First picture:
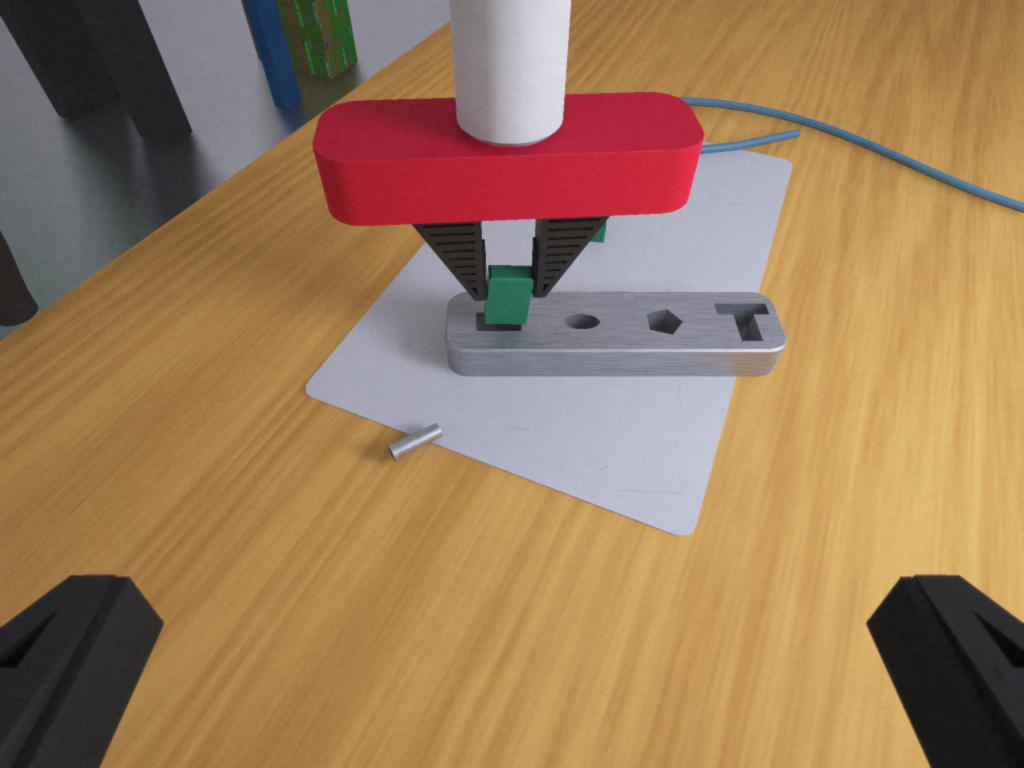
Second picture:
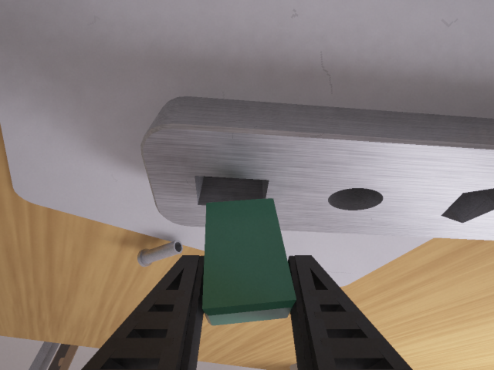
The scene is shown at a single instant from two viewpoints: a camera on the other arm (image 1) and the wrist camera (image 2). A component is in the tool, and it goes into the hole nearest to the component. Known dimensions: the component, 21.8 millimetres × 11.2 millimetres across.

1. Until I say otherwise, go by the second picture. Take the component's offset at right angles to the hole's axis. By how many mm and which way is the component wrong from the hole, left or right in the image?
3.3 mm right

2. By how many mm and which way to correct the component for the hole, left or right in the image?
3.3 mm left

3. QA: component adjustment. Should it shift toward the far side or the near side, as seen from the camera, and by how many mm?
Near side, 2.3 mm

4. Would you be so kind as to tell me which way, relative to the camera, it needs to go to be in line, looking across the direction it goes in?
Toward the camera

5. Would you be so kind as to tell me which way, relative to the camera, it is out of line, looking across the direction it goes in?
Away from the camera

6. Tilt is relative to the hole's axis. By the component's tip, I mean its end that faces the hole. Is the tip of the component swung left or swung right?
It's swung left.

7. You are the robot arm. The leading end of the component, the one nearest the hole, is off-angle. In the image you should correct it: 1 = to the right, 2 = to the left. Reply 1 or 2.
1

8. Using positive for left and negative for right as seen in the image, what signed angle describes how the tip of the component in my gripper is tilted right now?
6°

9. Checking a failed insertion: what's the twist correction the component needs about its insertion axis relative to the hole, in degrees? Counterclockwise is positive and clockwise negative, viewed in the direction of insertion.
-4°

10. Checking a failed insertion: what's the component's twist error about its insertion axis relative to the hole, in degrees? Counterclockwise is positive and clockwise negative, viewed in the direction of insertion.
4°

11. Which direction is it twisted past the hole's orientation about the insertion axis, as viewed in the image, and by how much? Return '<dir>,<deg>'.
counterclockwise,4

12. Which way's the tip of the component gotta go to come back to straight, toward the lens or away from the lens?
Away

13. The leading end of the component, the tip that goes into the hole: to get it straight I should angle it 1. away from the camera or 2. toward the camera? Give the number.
1

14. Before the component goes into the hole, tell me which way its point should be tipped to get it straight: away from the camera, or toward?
Away
